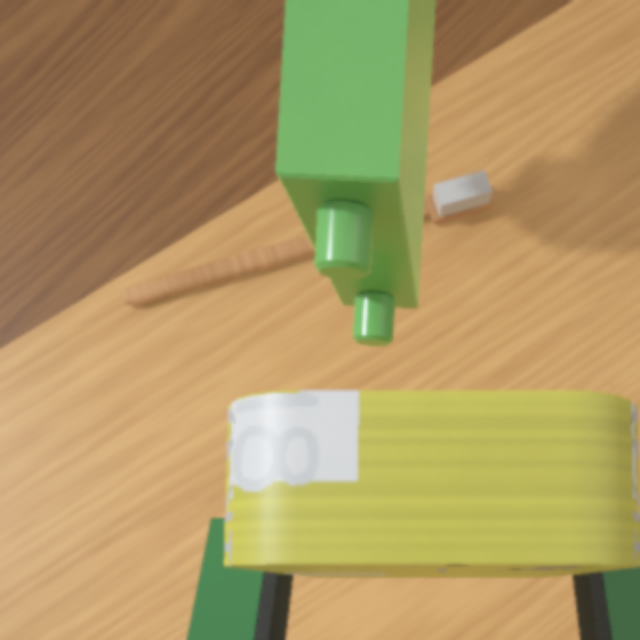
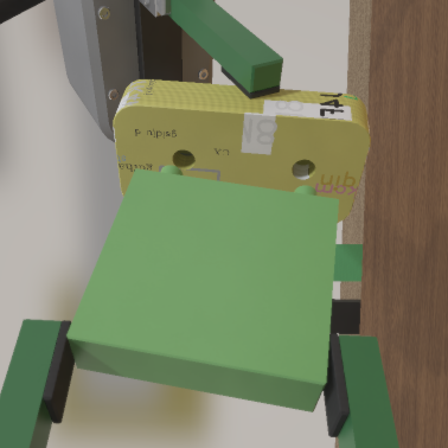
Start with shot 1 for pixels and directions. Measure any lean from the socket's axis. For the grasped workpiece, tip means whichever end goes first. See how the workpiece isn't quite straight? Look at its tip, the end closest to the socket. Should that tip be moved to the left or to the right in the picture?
Right
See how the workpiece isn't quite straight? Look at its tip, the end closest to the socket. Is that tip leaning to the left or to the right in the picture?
Left
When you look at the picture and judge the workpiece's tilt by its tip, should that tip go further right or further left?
The tip should go further right.
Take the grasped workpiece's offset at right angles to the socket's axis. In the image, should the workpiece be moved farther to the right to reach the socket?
Yes
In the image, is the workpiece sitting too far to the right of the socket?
No
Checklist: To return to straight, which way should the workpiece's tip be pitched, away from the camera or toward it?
The tip should be pitched 5° toward the camera.
